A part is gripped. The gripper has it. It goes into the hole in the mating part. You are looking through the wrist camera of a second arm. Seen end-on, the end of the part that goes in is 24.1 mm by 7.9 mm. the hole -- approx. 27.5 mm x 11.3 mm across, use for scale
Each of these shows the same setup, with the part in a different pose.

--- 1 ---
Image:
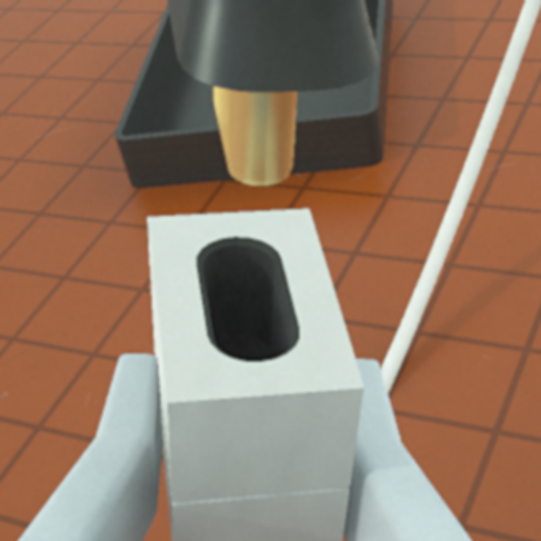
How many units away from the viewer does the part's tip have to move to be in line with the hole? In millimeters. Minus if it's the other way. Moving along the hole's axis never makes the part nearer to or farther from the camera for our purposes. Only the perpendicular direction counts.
0.6
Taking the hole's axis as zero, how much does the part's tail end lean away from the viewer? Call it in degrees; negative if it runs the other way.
0.1
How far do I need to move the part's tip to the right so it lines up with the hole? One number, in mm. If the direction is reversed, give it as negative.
-0.1
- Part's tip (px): (251, 136)
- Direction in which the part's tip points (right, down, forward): [-0.04, 0.72, 0.69]
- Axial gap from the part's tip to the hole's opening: 26.2 mm

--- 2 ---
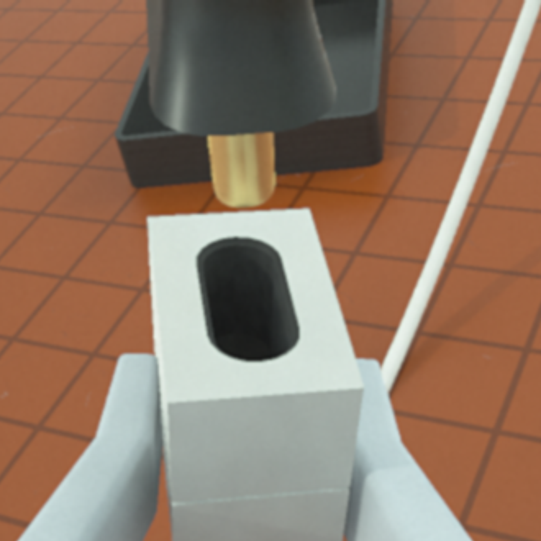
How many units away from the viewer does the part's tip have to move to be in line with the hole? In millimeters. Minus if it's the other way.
-5.1
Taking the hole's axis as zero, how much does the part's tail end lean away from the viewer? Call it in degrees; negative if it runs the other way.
-2.3
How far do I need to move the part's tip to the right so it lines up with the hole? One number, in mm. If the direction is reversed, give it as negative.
1.4
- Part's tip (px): (239, 157)
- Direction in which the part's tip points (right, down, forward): [0.03, 0.69, 0.72]
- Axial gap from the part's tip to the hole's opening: 19.7 mm
